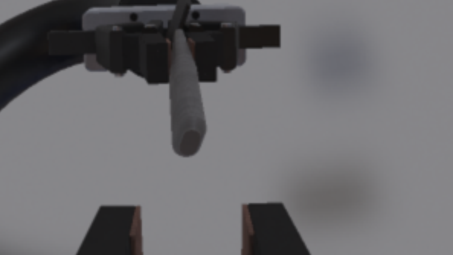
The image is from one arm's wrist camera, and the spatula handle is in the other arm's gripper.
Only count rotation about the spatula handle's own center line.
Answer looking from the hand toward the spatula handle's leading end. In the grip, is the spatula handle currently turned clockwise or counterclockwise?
Counterclockwise
